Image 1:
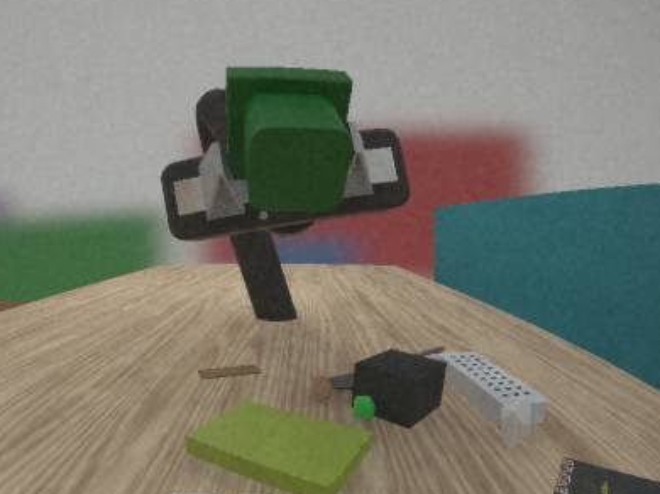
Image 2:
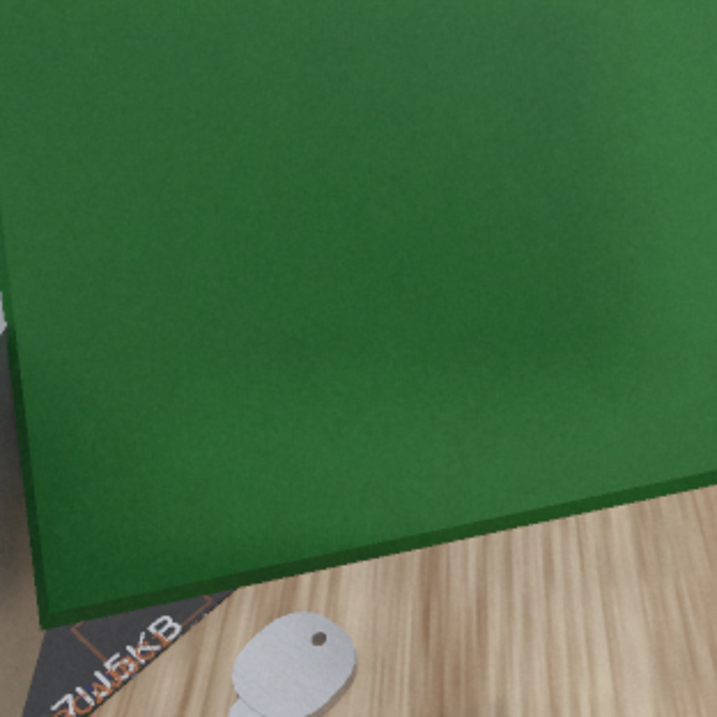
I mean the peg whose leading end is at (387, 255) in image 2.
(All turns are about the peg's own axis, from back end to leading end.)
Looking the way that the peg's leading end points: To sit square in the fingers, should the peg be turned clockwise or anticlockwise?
clockwise
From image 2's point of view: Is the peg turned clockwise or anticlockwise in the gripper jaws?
anticlockwise
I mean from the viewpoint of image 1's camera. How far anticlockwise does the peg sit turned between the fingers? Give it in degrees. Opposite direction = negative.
-12
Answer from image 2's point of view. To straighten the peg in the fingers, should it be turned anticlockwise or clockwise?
clockwise
